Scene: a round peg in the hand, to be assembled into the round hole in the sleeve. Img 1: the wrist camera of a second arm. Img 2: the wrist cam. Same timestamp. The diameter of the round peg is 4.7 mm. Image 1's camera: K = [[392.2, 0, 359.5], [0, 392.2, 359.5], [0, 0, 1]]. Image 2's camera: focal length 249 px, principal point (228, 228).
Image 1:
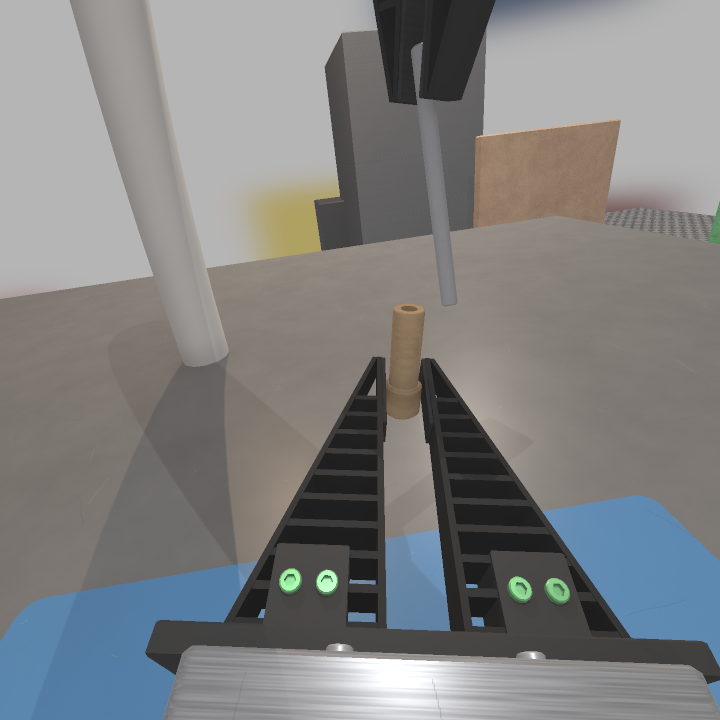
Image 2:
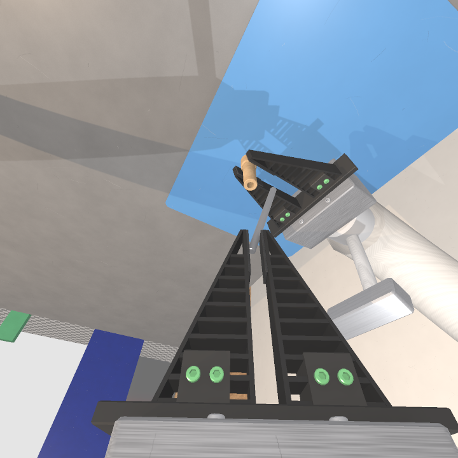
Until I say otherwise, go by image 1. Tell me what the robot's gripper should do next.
Swing the round peg's tail end 13 degrees to the right and 12 degrees toward the viewer, pivoting on its tip. Move the round peg 12 mm to the left and 12 mm away from the viewer. Then push it straight in.
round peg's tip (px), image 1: (449, 305)
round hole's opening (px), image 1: (409, 308)
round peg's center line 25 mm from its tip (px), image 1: (439, 215)
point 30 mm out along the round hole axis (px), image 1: (416, 212)
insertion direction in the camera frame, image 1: [-0.02, 0.89, 0.46]
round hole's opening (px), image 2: (250, 185)
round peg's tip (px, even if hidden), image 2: (273, 189)
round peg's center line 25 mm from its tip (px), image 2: (266, 208)
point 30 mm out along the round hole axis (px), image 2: (252, 208)
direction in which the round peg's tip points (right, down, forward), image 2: [0.31, -0.64, 0.70]
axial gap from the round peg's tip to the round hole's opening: 6 mm
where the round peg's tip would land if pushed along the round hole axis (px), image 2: (272, 185)
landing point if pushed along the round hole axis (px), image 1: (447, 324)

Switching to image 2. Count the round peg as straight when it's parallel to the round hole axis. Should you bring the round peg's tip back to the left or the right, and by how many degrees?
The left, 17°

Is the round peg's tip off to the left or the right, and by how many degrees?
The right, 17°
